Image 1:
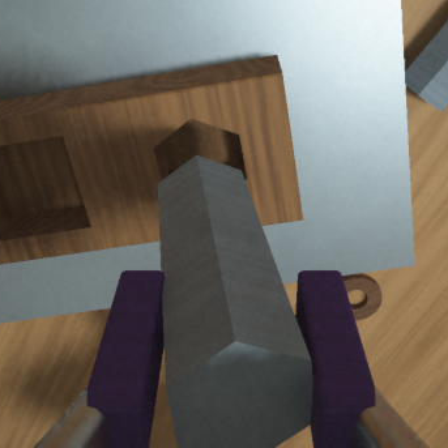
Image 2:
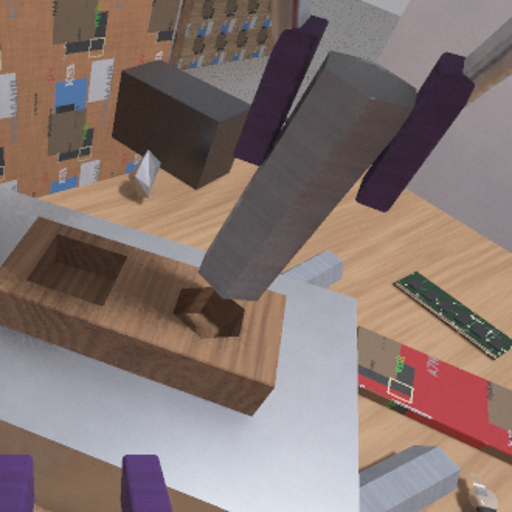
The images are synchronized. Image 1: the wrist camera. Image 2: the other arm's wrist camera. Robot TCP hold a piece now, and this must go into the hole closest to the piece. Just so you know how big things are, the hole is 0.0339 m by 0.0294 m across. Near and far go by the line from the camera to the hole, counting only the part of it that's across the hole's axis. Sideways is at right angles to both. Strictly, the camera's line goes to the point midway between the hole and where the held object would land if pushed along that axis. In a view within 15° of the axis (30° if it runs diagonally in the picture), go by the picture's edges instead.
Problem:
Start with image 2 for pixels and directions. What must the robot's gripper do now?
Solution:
Swing the piece's rear end 8° to the left, pivoting on its tip. Twist it 4° anticlockwise, as seen from its rear end. Shift the piece 1.7 mm to the left. Then slide it straight in.
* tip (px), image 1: (202, 198)
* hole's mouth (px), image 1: (200, 163)
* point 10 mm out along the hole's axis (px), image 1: (199, 177)
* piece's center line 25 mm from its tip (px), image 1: (211, 243)
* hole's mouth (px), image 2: (209, 311)
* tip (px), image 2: (231, 275)
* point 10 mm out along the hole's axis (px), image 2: (216, 295)
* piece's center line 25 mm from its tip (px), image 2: (265, 227)
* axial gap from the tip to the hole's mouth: 22.9 mm
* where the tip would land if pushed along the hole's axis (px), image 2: (212, 313)
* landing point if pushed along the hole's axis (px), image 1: (205, 165)
